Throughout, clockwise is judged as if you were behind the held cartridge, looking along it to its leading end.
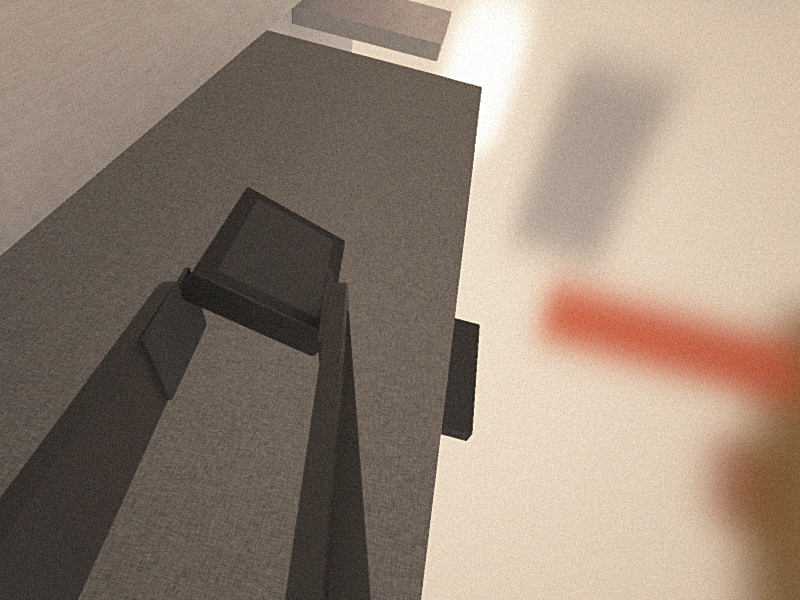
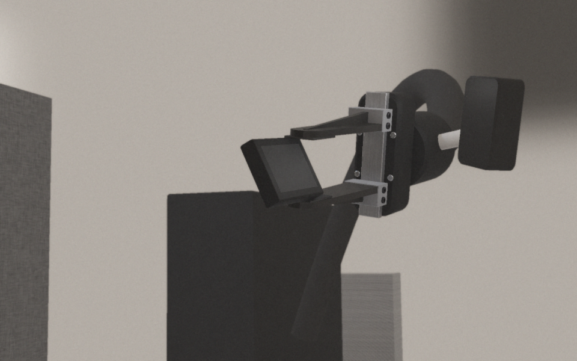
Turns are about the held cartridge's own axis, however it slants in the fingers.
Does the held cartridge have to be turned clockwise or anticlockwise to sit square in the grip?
Anticlockwise

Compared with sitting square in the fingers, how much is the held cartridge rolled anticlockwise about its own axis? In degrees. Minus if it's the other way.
-32
